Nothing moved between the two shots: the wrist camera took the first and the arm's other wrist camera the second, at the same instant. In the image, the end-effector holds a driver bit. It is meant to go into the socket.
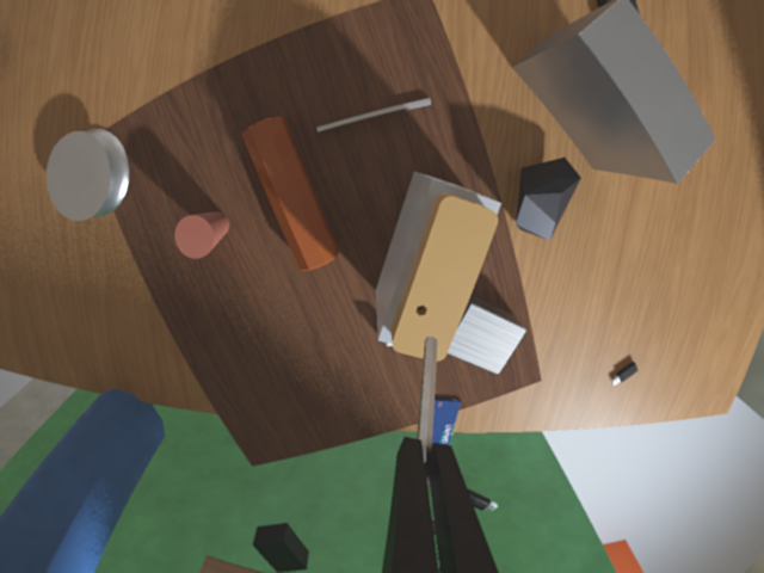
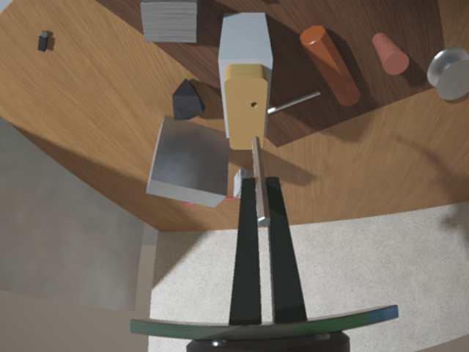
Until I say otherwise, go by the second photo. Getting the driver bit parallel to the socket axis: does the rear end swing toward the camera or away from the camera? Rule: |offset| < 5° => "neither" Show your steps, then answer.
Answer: If it were straight, the driver bit would be seen about 53° from end-on
It's seen about 24° from end-on
Its rear end leans 53 - 24 = 29° toward the camera, so its tip points away from the camera
Answer: Away
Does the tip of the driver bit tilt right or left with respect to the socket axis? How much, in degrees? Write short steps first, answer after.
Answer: Tip at [255, 139]
50 mm back along its center line: [260, 183]
If it were straight, that would be at [257, 213]
The difference has a component of 3.2 px right
At about 1.99 px/mm, that's 3.2 / 1.99 = 1.6 mm
Its rear end leans asin(1.6 / 50) = 2° that way, so its tip points left
Answer: Left, 2°
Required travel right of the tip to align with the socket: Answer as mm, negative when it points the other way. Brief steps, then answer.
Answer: Tip at [255, 139], socket at [254, 104]
Gap along the axis ≈ 31.3 mm
Pushed straight in, it lands at [254, 104]
Its miss has a component of 0.1 px left
Scale that way ≈ 1.4 px/mm
Offset = 0.1 / 1.4 = 0.1 mm
Answer: +0.1
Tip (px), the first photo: [431, 339]
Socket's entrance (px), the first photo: [421, 310]
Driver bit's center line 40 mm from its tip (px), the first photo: [425, 429]
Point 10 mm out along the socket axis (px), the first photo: [424, 318]
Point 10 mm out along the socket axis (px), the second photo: [254, 115]
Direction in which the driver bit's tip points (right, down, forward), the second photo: [0.03, -0.55, 0.84]
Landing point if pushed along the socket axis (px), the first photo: [421, 310]
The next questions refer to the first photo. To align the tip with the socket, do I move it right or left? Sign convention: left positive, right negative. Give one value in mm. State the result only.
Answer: +0.1
